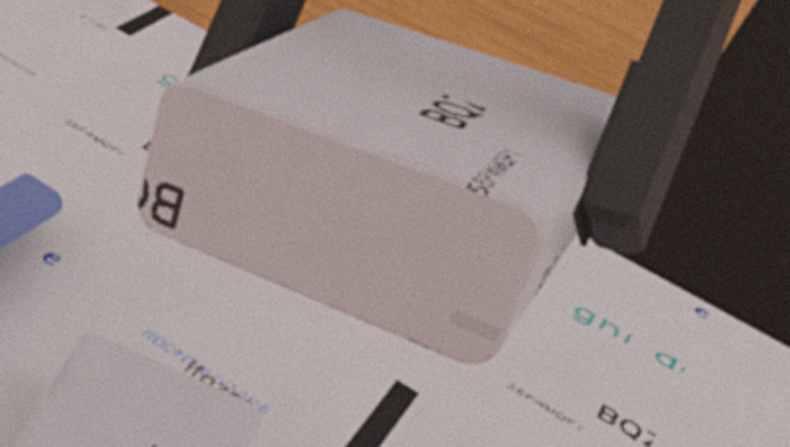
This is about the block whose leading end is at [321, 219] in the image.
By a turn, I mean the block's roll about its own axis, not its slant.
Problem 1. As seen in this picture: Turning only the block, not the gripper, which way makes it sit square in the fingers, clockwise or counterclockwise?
Counterclockwise
